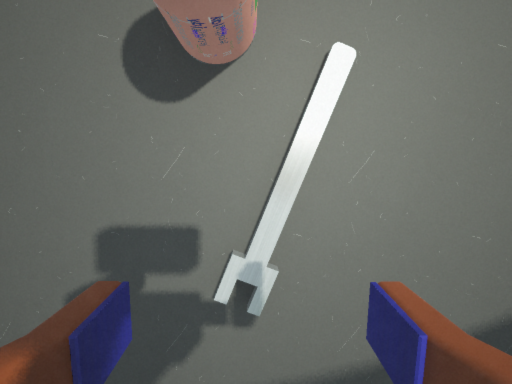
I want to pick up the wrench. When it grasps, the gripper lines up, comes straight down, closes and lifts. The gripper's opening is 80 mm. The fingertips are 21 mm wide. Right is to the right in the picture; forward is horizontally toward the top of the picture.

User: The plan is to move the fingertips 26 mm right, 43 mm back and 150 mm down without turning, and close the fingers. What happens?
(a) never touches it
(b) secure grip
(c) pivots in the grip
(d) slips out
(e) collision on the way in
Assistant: e

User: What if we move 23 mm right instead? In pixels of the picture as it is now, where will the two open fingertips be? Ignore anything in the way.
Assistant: [198, 310] and [432, 310]

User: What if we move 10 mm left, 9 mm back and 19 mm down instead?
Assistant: [128, 303] and [323, 303]

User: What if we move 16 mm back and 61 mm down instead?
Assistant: [179, 275] and [321, 276]

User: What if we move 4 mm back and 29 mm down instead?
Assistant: [160, 280] and [339, 280]

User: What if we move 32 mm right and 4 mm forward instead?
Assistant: [225, 298] and [460, 299]

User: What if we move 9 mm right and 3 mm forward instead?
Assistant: [156, 300] and [392, 301]

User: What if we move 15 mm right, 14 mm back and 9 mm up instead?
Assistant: [169, 367] and [422, 366]

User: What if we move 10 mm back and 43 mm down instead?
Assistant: [169, 279] and [330, 279]
